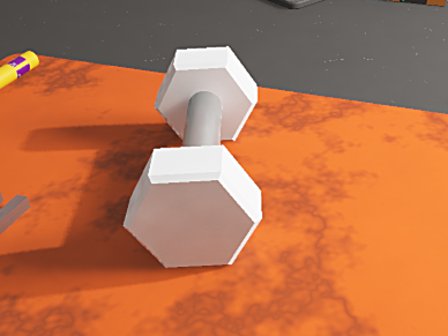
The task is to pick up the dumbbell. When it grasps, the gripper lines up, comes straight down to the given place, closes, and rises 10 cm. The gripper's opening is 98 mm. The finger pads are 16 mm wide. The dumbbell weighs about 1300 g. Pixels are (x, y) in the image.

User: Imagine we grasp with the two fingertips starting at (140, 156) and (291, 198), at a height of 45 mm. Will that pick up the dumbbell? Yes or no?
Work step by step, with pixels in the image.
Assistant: Way in: clear.
The fingers overlap it by 19 mm from their tips.
They meet a corner or a slope.
That's too steep for friction to hold.
Answer: No
